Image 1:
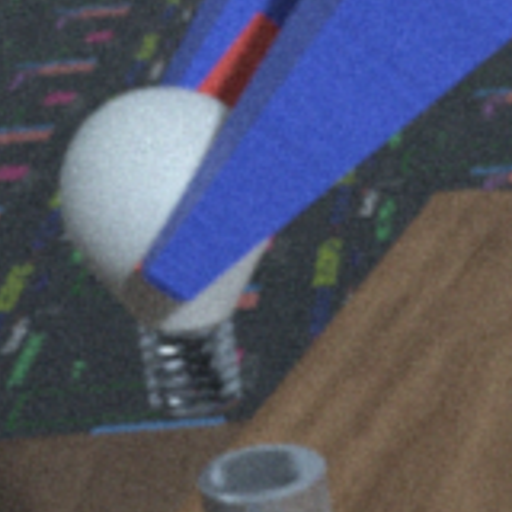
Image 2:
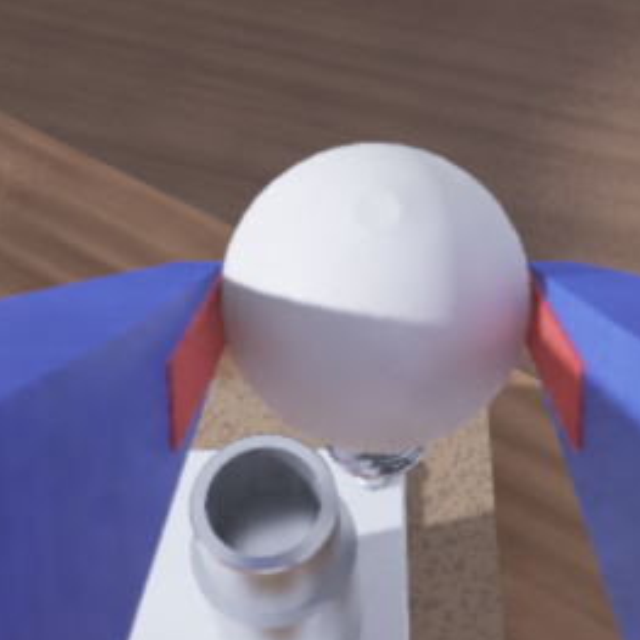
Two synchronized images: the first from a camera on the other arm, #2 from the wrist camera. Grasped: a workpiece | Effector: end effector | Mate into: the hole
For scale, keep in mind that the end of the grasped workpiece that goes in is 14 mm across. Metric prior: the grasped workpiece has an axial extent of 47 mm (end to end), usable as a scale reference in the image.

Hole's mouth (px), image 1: (261, 470)
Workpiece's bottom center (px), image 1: (196, 401)
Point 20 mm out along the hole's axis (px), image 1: (241, 345)
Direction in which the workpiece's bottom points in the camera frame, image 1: [0.04, 0.89, 0.46]
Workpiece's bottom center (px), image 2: (375, 430)
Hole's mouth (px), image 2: (263, 500)
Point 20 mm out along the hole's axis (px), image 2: (246, 428)
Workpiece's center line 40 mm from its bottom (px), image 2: (375, 254)
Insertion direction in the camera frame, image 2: [0.01, 0.57, 0.82]
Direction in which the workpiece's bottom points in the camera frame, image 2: [0.00, 0.54, 0.84]
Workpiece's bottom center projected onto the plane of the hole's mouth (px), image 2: (376, 454)
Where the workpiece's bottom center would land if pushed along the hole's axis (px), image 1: (203, 442)

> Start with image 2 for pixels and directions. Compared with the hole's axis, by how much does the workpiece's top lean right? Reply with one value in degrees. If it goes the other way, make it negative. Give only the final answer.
0

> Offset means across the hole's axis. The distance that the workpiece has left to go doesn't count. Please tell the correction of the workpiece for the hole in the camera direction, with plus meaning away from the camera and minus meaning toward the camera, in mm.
-4.1 mm

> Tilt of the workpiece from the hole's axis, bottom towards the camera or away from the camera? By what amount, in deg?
Away, 2 degrees

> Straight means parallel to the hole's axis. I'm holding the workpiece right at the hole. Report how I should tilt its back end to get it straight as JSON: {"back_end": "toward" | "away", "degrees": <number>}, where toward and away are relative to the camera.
{"back_end": "away", "degrees": 2}

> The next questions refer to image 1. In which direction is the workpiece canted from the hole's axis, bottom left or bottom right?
Left

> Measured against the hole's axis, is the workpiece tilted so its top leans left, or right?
Right
